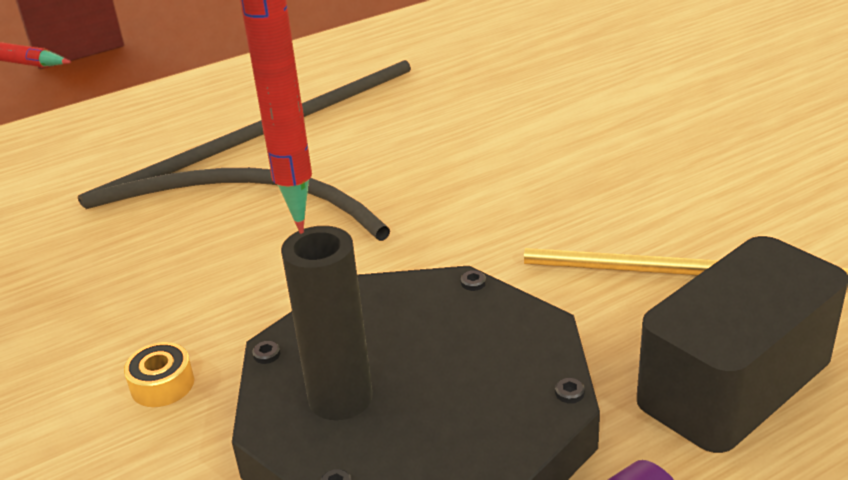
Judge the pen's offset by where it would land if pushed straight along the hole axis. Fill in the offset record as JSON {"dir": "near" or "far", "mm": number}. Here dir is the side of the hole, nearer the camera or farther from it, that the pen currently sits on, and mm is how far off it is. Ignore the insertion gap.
{"dir": "near", "mm": 1.2}

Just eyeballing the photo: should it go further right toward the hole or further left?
It should go further right.

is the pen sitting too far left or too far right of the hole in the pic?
too far left
